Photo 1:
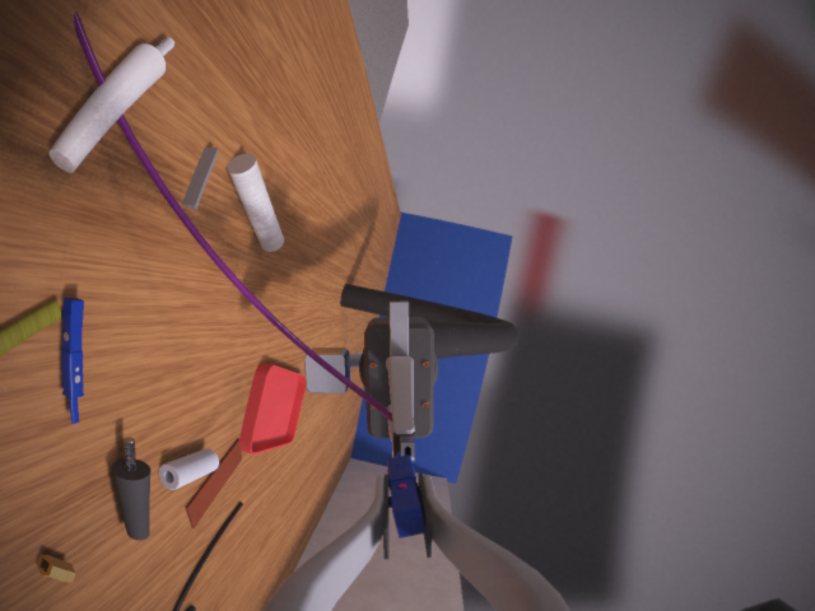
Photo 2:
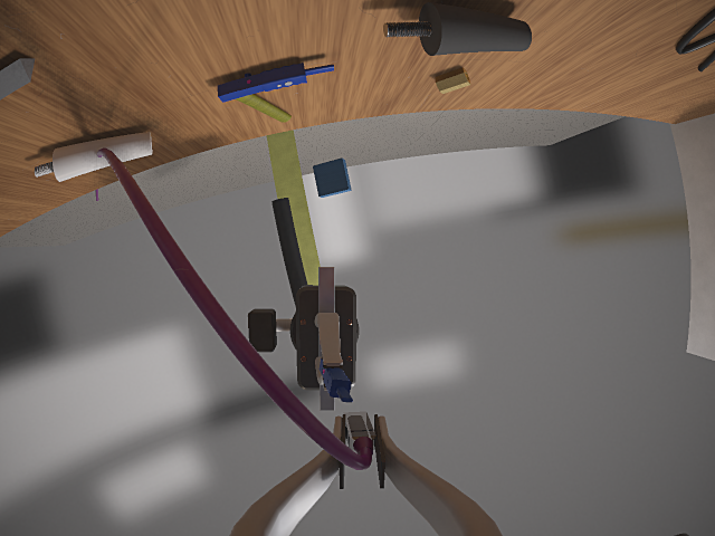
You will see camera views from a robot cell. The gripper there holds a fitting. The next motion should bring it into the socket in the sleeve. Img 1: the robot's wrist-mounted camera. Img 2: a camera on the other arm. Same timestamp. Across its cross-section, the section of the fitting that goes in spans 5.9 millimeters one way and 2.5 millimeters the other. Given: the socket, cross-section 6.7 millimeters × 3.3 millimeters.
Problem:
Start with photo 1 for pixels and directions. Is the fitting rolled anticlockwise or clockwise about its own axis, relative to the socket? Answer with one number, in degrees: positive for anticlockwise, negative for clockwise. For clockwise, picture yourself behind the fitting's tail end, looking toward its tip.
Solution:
10.6

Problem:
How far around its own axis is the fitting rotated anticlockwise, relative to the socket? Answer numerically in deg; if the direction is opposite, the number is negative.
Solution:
10.6

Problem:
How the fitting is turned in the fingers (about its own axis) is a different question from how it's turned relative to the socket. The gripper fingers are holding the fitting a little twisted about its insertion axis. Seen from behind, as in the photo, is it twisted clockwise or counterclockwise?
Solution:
Counterclockwise

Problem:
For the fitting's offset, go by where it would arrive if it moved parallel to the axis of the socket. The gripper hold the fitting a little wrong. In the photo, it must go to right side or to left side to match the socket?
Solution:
Right side

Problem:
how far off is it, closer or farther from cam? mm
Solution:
closer, 3 mm

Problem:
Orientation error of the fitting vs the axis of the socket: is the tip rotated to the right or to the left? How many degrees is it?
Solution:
left, 1.8°

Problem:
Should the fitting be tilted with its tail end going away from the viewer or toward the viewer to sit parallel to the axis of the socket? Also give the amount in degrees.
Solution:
away, 5.7°

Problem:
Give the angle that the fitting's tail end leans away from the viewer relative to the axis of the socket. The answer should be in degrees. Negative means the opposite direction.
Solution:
-5.7
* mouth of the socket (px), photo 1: (407, 452)
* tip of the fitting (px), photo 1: (399, 457)
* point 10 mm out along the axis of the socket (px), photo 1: (408, 460)
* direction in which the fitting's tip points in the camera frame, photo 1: [-0.06, 0.12, 0.99]
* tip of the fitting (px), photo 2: (347, 400)
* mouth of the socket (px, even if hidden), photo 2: (355, 418)
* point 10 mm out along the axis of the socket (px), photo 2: (352, 409)
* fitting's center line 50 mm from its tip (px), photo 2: (330, 372)
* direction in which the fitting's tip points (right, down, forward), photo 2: [0.23, -0.04, -0.97]
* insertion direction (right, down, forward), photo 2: [0.13, -0.01, -0.99]
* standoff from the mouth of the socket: 12 mm
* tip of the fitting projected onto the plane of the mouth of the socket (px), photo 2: (349, 410)
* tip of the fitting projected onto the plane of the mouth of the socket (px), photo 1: (398, 448)

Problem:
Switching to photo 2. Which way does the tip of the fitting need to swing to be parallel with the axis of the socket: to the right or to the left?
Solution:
left

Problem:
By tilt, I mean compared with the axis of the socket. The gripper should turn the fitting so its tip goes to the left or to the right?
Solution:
So the tip goes to the left.

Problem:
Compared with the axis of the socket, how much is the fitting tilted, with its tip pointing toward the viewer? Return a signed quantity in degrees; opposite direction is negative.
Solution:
0.0
